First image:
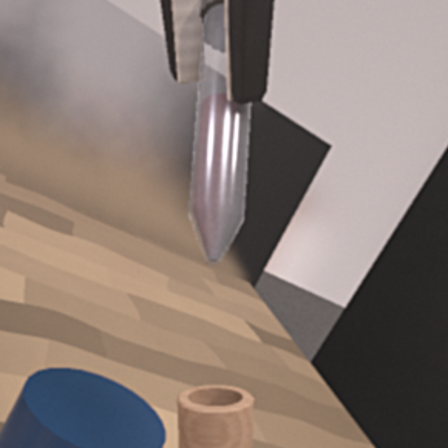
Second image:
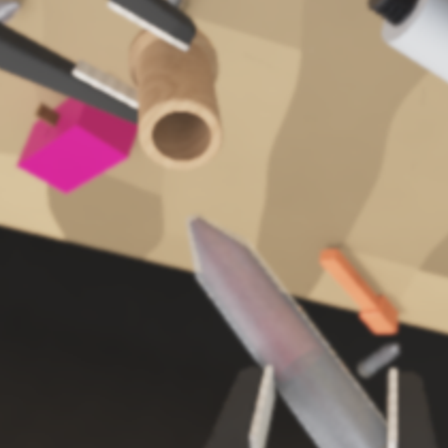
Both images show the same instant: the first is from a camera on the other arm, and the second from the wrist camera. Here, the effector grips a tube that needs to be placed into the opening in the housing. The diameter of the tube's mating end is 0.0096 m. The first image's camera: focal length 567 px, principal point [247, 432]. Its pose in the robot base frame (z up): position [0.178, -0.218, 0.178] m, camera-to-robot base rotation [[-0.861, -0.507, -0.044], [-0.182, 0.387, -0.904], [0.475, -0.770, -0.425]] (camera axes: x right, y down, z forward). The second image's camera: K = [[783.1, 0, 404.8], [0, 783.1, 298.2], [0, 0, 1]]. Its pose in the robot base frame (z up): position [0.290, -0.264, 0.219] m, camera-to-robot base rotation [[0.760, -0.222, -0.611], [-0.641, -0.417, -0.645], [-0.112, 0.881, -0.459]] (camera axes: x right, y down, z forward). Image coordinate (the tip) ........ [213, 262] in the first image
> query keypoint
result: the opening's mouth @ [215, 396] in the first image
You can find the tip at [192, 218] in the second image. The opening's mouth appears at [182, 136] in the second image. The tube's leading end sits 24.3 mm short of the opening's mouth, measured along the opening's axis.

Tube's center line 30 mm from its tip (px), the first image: [223, 107]
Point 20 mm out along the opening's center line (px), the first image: [215, 288]
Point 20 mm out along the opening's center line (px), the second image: [189, 203]
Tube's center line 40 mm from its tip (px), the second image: [343, 421]
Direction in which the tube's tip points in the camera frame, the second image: [-0.61, -0.76, 0.25]
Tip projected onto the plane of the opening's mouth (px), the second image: [183, 135]
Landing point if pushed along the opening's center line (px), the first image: [213, 396]
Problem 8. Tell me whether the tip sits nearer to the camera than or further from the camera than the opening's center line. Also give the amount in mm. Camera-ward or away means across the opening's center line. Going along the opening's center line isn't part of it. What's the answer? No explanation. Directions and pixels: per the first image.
Further, 0.2 mm
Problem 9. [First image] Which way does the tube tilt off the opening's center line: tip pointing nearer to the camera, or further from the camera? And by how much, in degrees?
Nearer, 33 degrees
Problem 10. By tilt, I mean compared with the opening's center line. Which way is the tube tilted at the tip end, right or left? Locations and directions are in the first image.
Left
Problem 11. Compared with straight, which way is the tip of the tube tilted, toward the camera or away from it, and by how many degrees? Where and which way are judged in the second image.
Toward the camera, 21°
